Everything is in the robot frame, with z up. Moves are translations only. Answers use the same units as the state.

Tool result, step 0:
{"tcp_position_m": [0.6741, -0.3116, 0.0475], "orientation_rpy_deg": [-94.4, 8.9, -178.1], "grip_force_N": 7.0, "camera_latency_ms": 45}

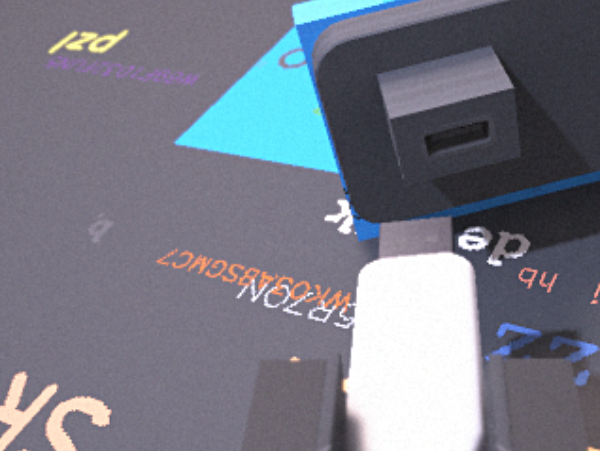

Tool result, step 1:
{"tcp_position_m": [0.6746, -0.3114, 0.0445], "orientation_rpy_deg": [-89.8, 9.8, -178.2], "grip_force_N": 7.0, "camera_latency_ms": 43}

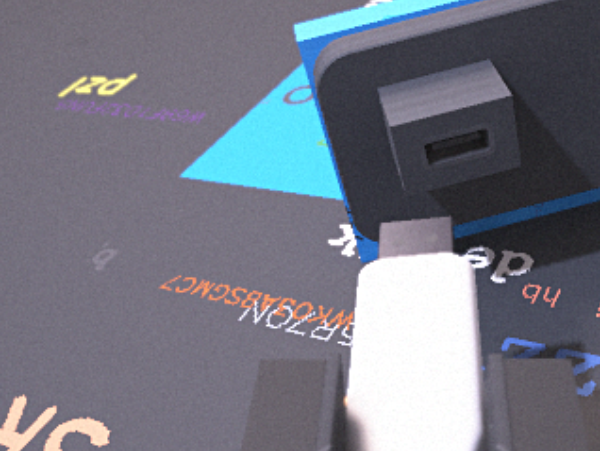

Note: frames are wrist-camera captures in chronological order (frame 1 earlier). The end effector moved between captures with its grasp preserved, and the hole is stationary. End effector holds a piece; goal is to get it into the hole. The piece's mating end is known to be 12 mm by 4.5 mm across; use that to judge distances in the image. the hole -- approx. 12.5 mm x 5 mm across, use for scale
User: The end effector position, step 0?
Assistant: [0.6741, -0.3116, 0.0475]

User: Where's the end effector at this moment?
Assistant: [0.6746, -0.3114, 0.0445]

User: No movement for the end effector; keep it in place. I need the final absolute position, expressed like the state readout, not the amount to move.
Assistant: [0.6746, -0.3114, 0.0445]

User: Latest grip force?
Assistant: 7.0 N
